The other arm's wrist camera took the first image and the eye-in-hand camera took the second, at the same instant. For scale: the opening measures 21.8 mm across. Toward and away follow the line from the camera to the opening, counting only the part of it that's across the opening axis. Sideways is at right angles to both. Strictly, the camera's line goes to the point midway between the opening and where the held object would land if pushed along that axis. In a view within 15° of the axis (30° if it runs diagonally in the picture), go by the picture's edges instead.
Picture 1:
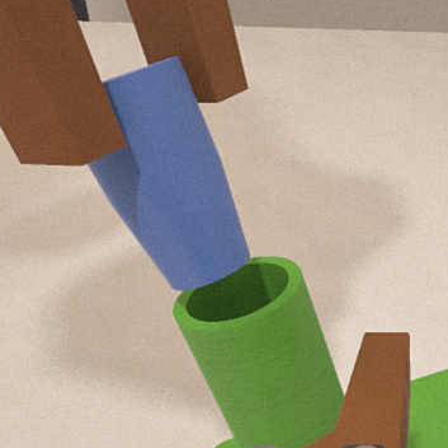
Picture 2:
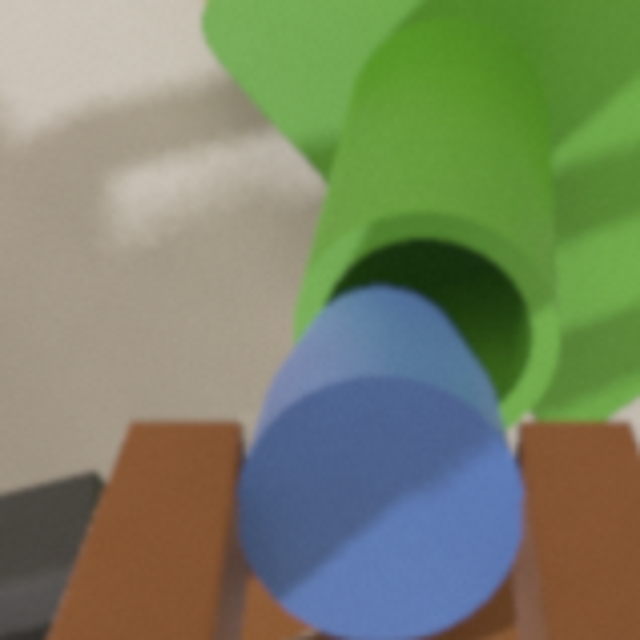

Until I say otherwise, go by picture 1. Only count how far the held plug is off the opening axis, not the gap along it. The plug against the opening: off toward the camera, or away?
toward the camera
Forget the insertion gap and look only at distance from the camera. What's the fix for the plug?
Move it away from the camera.
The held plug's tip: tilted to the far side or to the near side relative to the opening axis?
near side
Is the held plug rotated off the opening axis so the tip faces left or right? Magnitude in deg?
right, 3°
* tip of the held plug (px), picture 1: x=211, y=269
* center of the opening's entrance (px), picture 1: x=237, y=290
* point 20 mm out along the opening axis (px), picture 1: x=201, y=203
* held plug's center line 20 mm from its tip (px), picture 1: x=162, y=173
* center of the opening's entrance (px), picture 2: x=425, y=336
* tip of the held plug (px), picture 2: x=380, y=368
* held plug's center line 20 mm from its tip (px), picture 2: x=380, y=437
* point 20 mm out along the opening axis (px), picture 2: x=416, y=430
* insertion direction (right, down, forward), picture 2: [0.07, -0.49, 0.87]
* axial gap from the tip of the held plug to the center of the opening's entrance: 7.7 mm
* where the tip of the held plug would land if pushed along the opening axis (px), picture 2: x=385, y=334
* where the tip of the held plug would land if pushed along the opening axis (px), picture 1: x=225, y=302
